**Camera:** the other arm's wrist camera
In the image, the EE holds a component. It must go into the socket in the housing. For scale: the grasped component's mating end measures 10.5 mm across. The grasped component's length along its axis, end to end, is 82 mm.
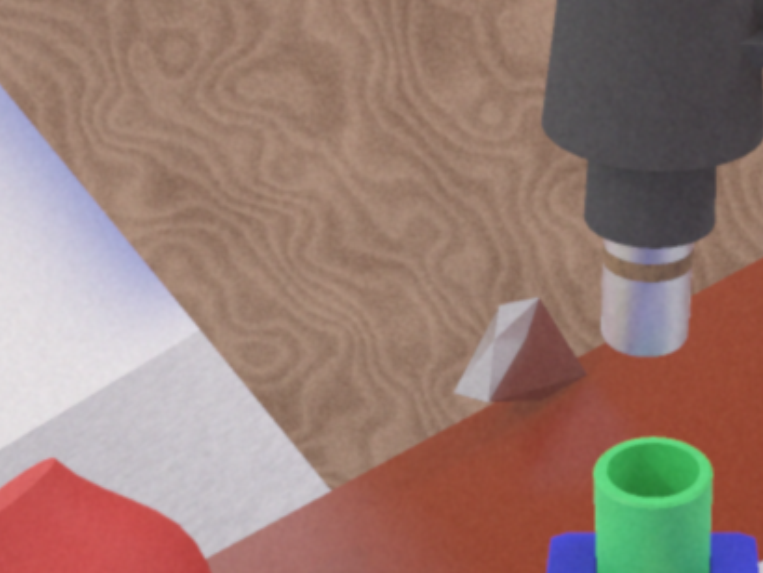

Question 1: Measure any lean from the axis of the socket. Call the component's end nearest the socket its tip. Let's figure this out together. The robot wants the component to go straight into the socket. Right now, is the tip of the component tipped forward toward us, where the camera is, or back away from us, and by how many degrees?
Back away from us, 2 degrees.

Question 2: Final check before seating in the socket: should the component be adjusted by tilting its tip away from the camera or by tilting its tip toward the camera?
It should be adjusted by tilting its tip 2° toward the camera.

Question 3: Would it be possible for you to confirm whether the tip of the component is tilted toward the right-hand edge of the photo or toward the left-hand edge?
It is tilted toward the left-hand edge.

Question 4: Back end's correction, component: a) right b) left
b

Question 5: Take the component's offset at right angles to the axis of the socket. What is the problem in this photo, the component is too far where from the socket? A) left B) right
A

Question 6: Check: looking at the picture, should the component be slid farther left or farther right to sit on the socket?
Farther right

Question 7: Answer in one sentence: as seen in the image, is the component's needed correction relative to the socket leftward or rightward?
Its needed correction is rightward.

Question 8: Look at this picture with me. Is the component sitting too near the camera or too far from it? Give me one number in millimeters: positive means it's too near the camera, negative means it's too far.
-4.4 mm
